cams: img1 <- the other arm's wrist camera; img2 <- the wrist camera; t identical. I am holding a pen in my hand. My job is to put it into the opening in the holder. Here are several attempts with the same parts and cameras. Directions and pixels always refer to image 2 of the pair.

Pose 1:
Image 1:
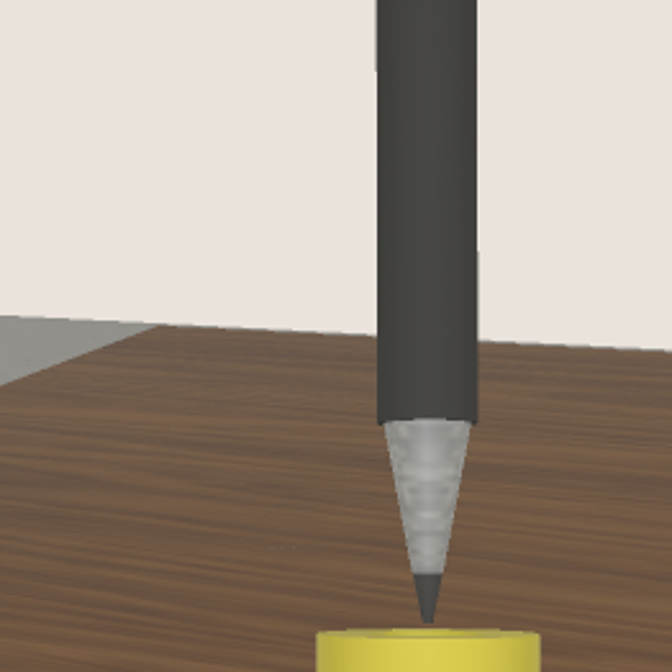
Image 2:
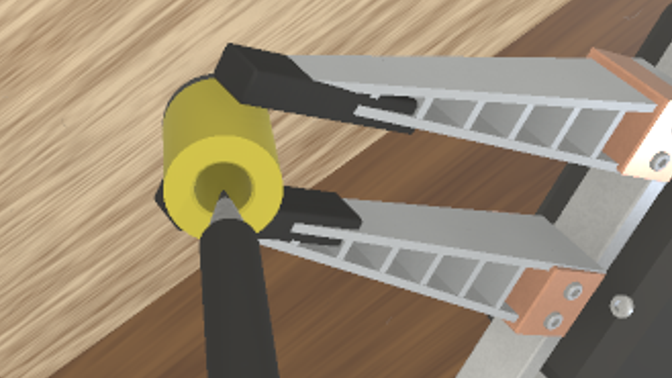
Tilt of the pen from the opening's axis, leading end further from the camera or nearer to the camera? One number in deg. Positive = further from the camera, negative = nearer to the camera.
0

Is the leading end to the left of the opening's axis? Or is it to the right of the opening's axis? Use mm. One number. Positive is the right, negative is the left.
0

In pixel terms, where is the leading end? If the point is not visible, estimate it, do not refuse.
(223, 192)

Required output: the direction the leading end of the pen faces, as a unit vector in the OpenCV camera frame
[0.01, -0.45, 0.89]

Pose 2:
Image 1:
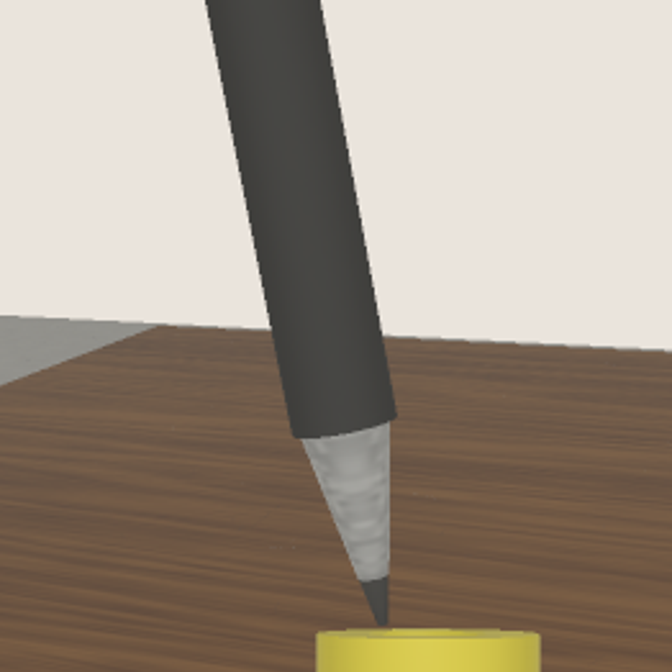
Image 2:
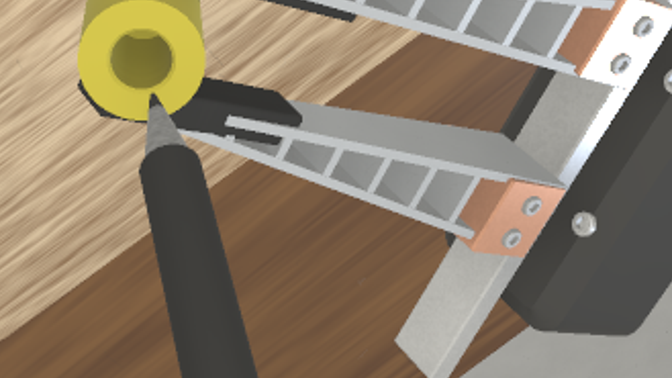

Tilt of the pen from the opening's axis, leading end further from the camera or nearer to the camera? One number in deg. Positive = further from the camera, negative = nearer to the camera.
-15

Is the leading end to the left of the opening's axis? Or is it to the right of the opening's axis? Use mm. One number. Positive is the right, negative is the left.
2

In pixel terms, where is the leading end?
(152, 95)

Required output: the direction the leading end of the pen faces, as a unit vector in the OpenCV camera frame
[-0.13, -0.66, 0.74]
